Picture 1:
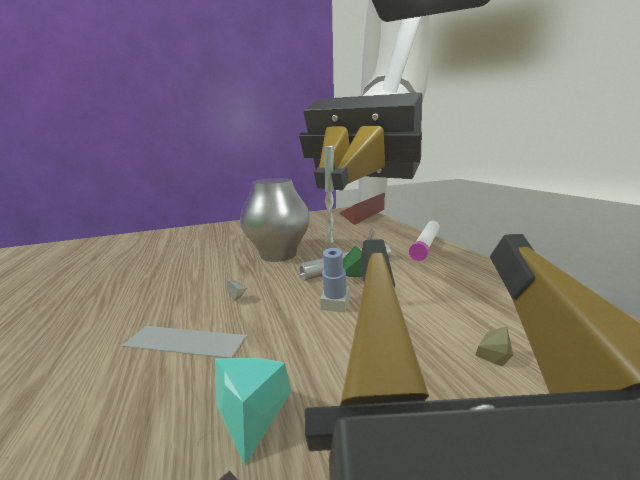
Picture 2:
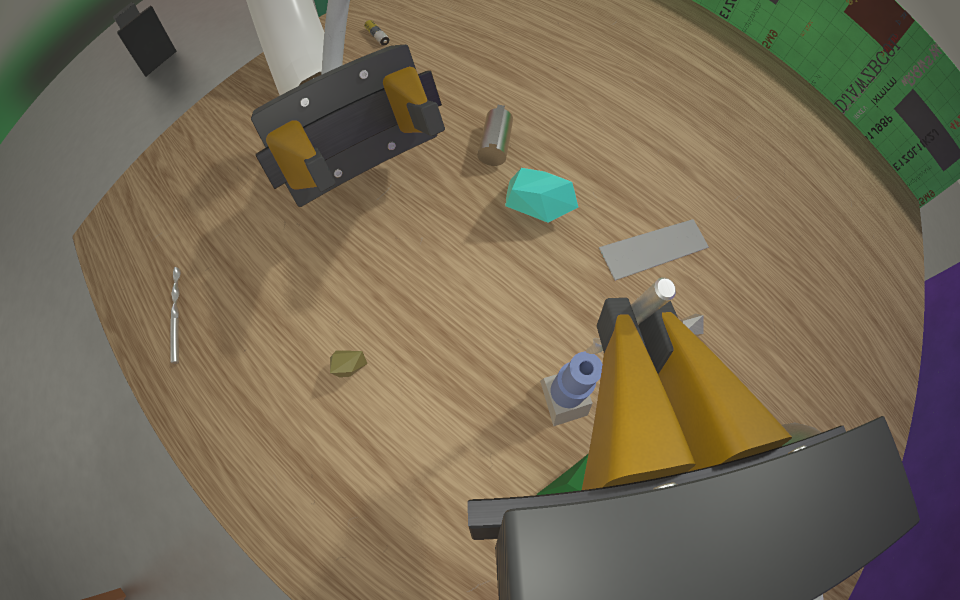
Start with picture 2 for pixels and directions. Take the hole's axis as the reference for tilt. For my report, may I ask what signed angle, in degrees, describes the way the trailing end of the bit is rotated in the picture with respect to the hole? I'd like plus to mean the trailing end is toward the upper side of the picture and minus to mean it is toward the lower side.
-8°
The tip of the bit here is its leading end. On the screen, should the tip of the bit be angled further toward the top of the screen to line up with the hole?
No
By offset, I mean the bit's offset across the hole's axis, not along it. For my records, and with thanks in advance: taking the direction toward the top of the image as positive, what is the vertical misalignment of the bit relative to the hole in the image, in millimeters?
+4.3 mm
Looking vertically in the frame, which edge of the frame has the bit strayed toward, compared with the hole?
The top edge
